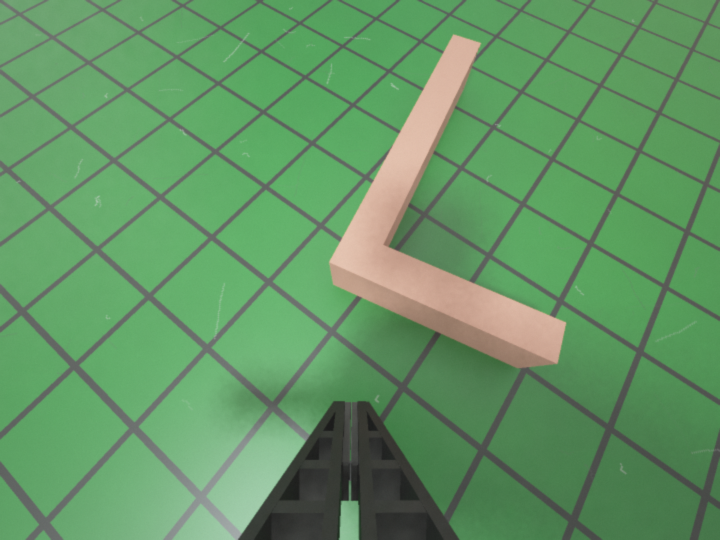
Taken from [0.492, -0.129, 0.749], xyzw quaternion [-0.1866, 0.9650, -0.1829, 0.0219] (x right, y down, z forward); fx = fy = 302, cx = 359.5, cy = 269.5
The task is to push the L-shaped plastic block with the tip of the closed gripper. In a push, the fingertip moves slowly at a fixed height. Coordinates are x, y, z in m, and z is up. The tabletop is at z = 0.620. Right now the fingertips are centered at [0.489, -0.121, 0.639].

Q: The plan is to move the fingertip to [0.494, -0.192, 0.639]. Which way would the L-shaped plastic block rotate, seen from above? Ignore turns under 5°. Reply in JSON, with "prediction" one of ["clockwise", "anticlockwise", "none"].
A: {"prediction": "none"}

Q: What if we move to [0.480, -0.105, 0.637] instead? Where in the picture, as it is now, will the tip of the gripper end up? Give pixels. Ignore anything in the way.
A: [358, 477]

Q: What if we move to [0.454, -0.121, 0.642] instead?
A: [458, 463]

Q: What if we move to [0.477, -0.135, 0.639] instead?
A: [401, 388]

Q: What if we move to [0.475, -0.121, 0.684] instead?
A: [420, 467]
